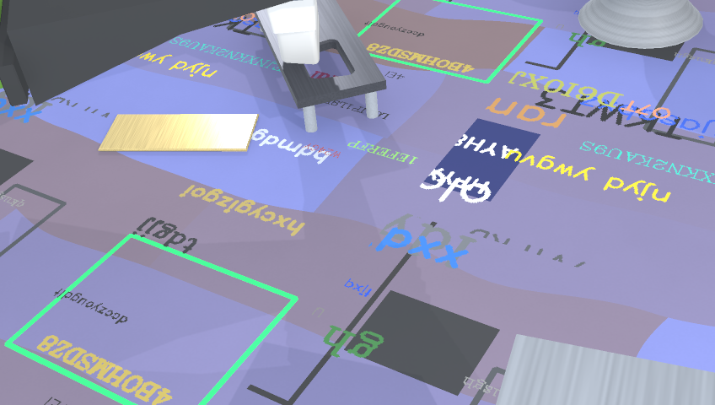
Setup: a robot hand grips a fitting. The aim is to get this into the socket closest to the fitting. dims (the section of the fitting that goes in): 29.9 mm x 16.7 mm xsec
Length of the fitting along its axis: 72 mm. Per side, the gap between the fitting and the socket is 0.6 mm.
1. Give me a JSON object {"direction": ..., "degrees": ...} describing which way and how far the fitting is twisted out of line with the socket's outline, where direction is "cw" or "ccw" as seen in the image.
{"direction": "cw", "degrees": 15.7}
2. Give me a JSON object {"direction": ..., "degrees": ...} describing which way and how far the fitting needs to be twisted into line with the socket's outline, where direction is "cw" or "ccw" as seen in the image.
{"direction": "ccw", "degrees": 15.7}
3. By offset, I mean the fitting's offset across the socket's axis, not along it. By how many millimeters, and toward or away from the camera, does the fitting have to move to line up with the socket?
11.4 mm toward the camera.
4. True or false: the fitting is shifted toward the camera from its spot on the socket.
False
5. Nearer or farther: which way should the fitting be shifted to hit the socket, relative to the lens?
Nearer
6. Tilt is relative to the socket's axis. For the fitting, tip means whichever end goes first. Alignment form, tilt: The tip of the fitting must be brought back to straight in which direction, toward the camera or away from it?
The tip must be brought back 9.8° toward the camera.
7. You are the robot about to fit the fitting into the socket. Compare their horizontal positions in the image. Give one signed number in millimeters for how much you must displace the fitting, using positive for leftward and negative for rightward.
-9.4 mm
